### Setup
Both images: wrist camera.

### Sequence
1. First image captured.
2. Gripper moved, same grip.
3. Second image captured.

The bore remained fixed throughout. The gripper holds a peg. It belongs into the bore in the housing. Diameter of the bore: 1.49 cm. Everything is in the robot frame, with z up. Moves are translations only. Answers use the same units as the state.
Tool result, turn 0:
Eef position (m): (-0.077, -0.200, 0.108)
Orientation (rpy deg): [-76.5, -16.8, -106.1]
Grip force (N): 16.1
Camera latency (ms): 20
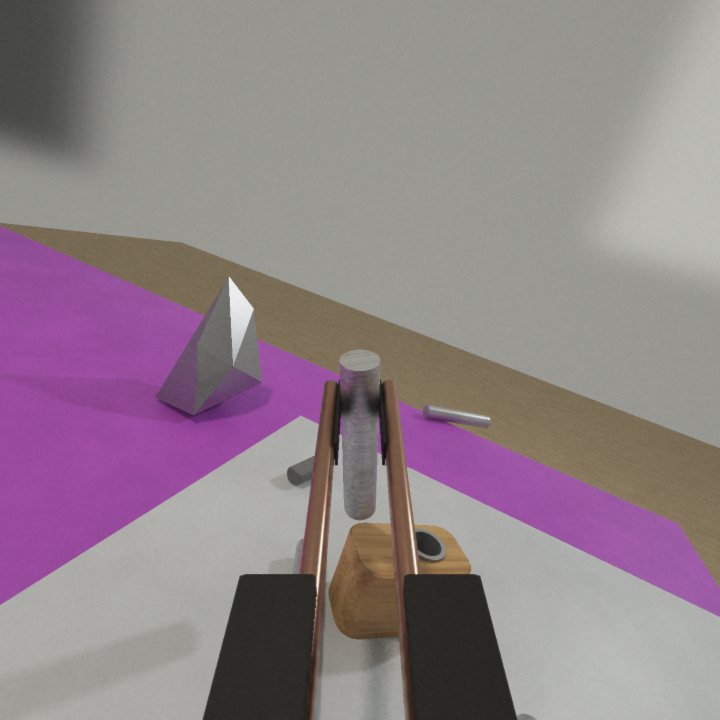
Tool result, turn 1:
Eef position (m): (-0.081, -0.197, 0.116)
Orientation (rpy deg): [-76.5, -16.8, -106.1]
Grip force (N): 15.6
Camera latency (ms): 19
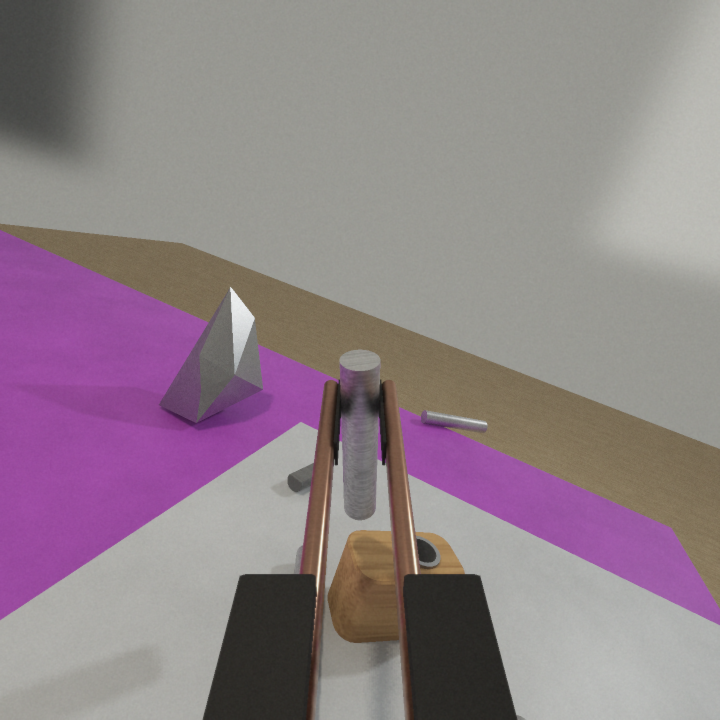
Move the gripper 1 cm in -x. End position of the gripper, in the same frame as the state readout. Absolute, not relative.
(-0.091, -0.197, 0.116)
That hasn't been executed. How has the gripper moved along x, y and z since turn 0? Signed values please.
(-0.004, 0.003, 0.008)
